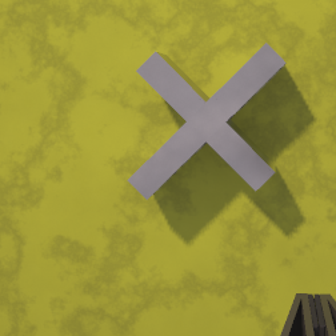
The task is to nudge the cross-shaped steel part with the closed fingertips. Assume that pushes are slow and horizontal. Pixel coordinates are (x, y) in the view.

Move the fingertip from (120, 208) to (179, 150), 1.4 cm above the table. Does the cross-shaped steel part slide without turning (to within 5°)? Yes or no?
Yes
